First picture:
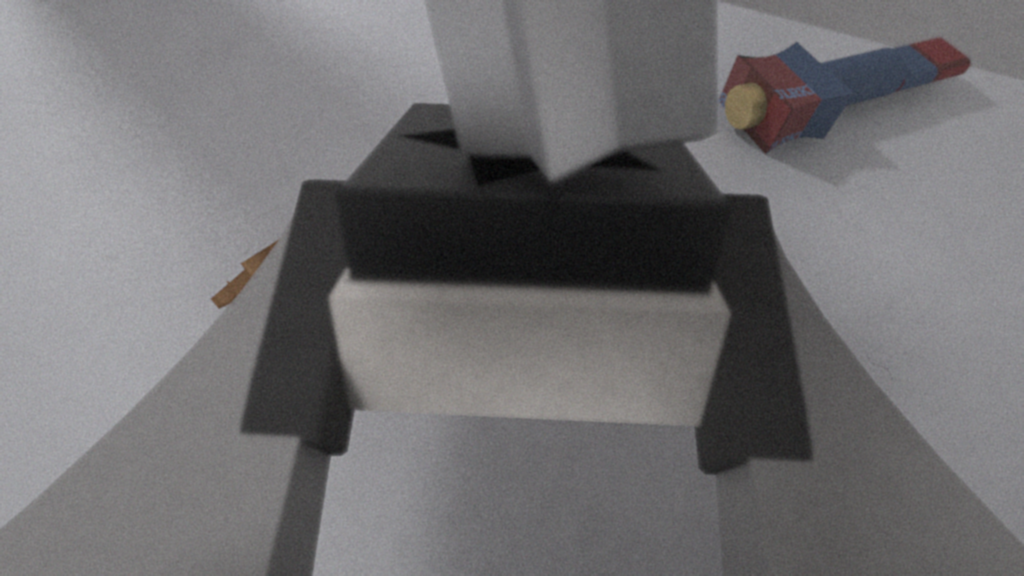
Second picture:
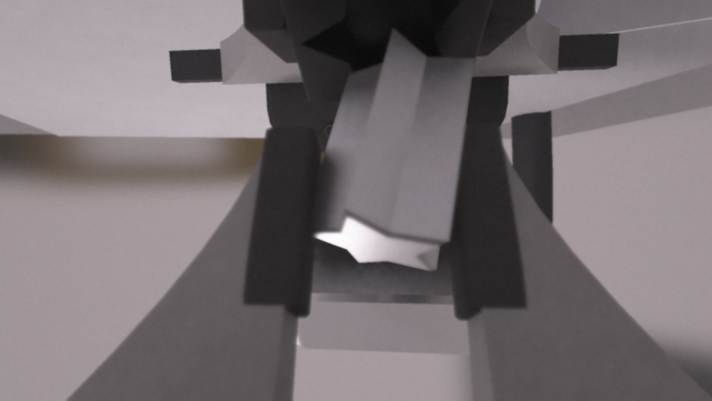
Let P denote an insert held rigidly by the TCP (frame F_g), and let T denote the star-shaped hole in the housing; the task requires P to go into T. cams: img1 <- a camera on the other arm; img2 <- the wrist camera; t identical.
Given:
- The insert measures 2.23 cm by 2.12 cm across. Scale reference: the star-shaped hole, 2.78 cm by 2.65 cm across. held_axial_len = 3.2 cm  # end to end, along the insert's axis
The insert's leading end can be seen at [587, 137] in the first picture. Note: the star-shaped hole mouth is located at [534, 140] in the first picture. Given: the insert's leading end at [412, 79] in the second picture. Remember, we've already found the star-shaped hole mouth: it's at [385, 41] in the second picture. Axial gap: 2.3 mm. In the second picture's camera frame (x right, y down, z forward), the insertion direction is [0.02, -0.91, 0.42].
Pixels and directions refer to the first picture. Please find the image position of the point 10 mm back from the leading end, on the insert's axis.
[573, 17]

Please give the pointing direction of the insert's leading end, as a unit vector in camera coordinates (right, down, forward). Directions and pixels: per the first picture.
[0.19, 0.84, 0.50]

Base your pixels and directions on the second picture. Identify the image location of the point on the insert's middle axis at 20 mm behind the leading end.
[391, 175]

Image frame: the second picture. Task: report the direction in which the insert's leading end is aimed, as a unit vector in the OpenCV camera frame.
[0.23, -0.89, 0.40]

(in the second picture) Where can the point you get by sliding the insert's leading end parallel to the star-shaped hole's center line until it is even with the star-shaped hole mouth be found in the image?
[412, 69]

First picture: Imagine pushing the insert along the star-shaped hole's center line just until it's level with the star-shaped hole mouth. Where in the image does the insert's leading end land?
[585, 162]

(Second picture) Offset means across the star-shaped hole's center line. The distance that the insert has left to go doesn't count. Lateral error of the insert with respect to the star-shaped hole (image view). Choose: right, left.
Right

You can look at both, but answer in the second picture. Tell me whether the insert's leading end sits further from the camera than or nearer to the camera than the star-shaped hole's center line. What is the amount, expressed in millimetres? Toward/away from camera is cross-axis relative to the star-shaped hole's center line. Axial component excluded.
further, 7.0 mm

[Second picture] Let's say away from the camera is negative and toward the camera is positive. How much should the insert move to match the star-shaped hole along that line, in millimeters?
+7.0 mm

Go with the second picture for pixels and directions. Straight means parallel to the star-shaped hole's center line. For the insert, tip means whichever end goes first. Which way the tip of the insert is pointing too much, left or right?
It points too much to the right.

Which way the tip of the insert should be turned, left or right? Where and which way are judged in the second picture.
It should be turned to the left.

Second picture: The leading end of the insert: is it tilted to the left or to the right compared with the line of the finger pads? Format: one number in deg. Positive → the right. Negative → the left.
12
